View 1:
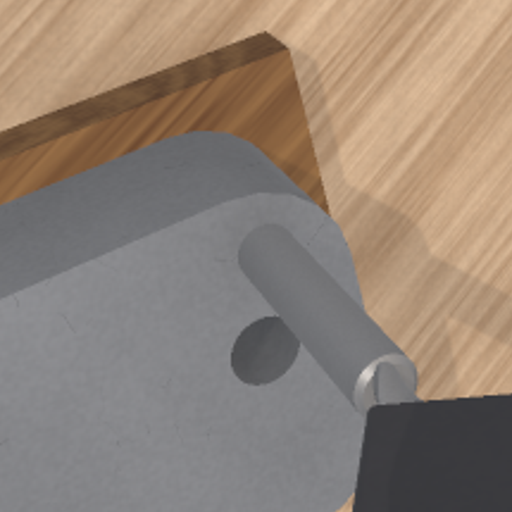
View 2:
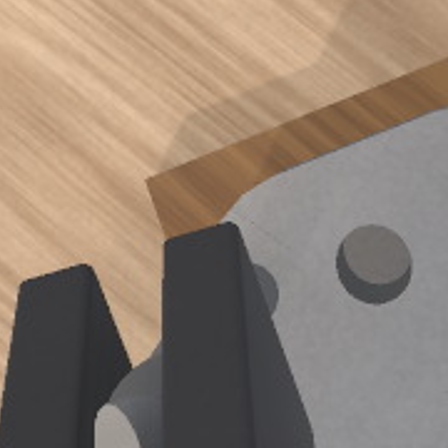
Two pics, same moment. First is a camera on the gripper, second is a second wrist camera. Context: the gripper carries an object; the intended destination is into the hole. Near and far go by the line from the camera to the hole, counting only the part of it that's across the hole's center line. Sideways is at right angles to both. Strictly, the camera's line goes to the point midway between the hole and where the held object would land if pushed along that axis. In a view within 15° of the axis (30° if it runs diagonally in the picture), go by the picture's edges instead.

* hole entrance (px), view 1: [265, 350]
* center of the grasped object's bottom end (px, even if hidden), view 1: [263, 249]
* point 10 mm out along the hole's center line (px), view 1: [300, 394]
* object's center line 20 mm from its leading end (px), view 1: [337, 332]
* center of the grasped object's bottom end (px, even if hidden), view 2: [249, 293]
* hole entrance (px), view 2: [374, 264]
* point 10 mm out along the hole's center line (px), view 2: [371, 275]
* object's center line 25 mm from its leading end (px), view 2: [218, 332]
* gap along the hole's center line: 2.5 mm
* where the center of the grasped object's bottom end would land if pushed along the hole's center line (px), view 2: [252, 290]
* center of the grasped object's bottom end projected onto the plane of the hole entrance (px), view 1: [255, 240]
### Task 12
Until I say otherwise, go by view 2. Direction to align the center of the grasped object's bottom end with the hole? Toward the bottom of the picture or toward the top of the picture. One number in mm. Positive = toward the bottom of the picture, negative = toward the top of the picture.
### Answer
-2.8
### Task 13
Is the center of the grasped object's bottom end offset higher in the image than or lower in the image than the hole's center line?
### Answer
lower
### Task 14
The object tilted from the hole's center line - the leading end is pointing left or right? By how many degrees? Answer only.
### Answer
0.3° right
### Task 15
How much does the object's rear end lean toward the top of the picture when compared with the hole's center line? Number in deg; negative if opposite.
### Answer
-0.8
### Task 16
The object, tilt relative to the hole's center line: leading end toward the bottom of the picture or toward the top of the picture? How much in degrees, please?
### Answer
0.8° up
